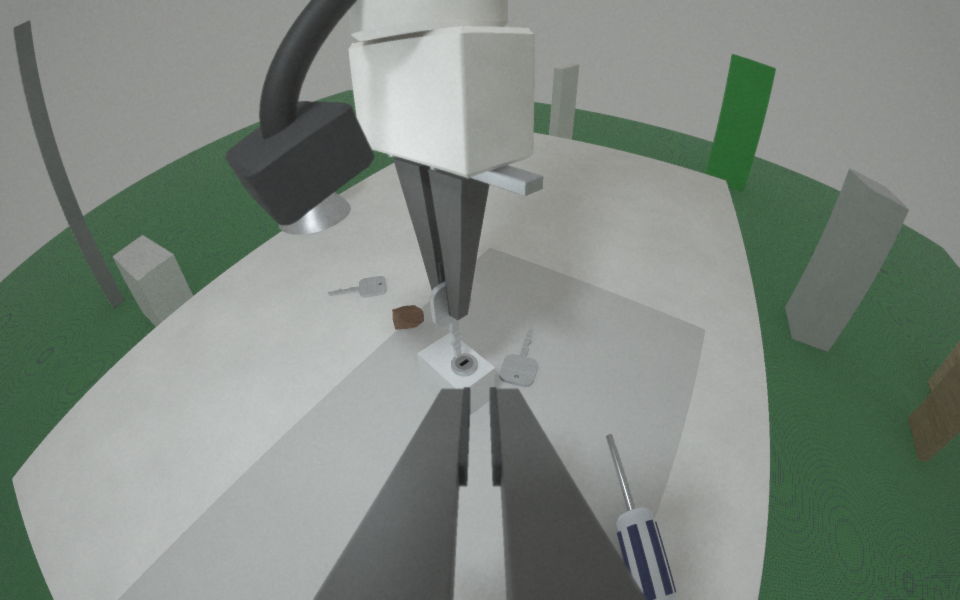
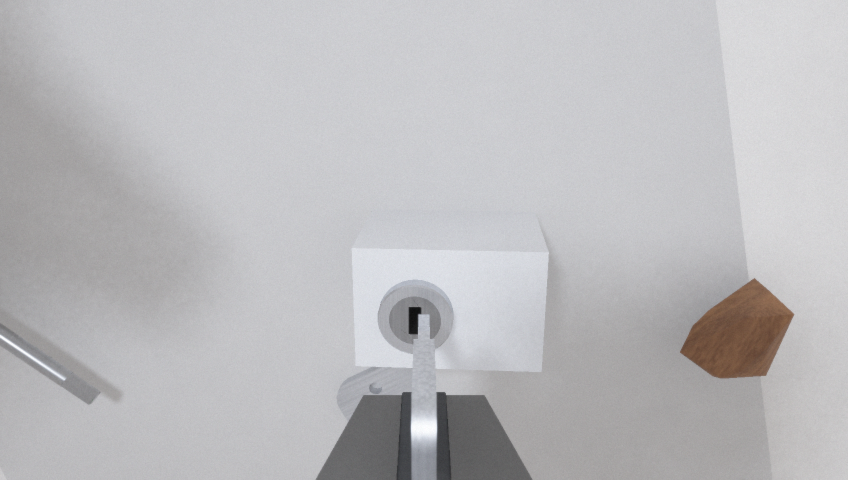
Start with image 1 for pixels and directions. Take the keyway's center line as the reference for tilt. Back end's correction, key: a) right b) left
a
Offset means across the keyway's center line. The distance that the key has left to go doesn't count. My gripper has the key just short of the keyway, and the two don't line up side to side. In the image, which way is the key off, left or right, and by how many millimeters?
Left, 4.7 mm
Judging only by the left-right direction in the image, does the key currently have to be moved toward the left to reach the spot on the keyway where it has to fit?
No
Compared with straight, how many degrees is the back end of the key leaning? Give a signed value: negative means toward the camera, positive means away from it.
+3°
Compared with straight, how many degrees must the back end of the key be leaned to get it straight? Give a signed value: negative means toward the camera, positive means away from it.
-3°
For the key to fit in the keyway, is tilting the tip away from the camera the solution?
Yes
